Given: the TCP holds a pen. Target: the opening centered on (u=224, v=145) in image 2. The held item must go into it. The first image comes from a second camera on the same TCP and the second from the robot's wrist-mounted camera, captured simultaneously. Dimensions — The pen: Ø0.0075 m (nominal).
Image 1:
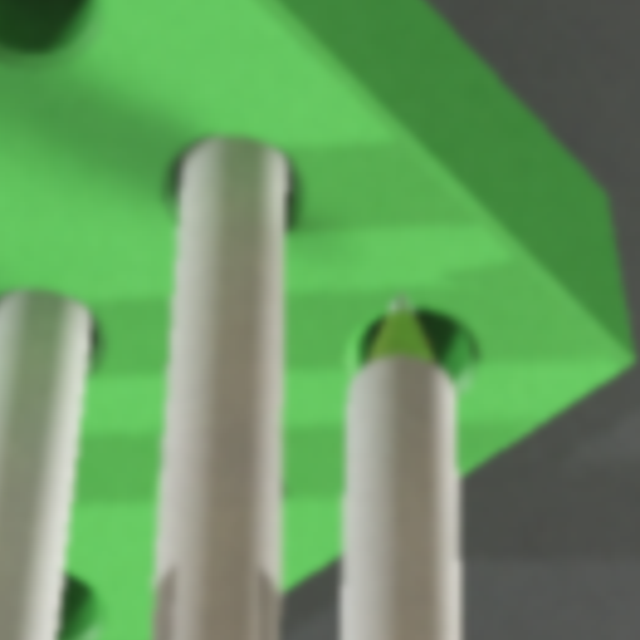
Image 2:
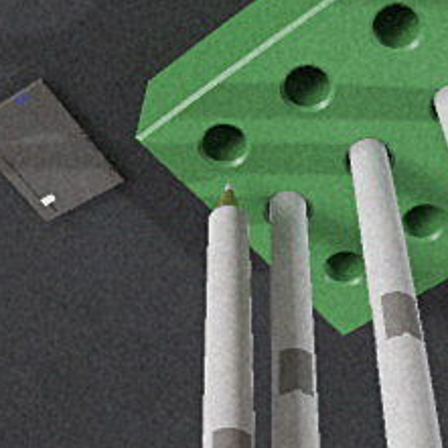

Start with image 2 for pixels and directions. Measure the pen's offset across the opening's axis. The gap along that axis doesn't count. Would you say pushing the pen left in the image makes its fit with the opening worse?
No
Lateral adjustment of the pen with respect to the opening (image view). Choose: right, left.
Left
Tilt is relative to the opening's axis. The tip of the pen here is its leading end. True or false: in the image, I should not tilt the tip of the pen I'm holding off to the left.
True
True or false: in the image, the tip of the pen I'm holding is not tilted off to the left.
False
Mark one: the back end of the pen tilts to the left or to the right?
right
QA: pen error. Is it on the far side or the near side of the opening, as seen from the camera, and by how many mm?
Far side, 8 mm
